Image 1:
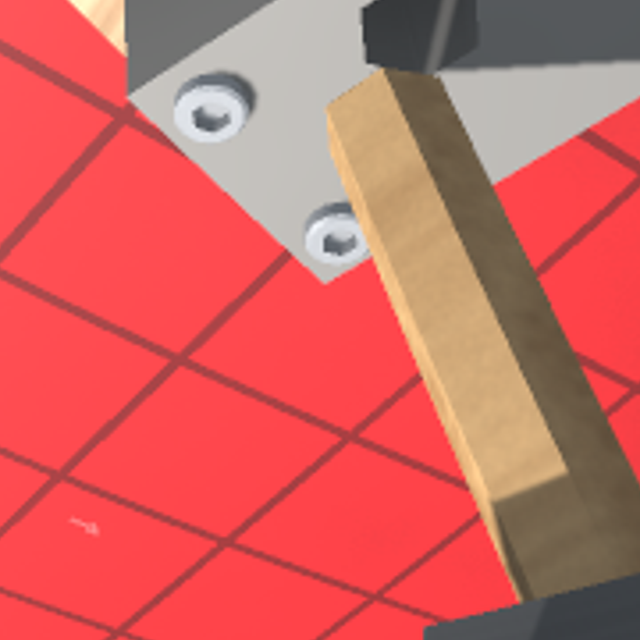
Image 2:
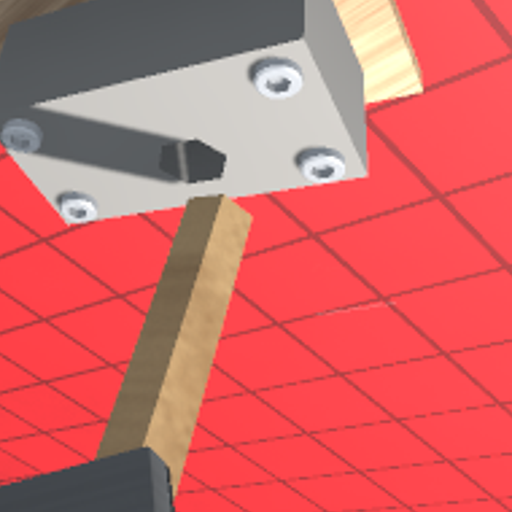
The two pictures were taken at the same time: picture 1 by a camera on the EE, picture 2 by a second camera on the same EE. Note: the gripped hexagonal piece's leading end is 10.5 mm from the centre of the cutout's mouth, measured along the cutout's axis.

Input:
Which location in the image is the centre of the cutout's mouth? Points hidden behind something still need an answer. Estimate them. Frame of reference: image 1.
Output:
(420, 28)
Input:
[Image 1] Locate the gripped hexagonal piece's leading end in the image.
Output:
(382, 110)
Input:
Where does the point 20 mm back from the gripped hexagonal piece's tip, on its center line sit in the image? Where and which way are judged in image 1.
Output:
(463, 291)
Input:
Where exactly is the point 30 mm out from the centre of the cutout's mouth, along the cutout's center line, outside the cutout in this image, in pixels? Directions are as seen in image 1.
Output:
(482, 257)
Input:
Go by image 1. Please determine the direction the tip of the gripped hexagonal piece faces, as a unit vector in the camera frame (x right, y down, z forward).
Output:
[-0.37, -0.65, 0.67]
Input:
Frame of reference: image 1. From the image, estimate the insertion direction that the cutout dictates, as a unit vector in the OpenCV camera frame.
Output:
[-0.21, -0.55, 0.81]
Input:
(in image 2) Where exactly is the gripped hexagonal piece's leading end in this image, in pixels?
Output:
(217, 218)
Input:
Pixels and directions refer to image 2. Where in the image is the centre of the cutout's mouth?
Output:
(192, 162)
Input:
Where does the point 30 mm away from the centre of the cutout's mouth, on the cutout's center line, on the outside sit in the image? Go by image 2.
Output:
(173, 323)
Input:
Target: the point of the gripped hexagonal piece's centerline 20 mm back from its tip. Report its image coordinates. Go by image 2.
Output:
(187, 313)
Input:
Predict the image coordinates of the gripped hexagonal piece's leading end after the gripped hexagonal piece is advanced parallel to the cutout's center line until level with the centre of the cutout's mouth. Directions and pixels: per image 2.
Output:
(222, 166)
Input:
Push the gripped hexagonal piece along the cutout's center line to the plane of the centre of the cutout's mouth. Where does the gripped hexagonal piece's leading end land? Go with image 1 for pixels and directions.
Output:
(366, 37)
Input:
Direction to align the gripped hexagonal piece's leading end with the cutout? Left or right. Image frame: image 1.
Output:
Right
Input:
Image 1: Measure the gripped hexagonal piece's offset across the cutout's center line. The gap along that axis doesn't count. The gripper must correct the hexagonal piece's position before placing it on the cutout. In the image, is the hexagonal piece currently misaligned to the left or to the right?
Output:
To the left
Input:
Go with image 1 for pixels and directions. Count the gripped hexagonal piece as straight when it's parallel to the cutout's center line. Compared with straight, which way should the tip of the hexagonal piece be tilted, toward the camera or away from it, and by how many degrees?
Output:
Away from the camera, 10°
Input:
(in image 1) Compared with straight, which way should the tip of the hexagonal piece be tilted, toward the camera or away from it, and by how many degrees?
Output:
Away from the camera, 10°
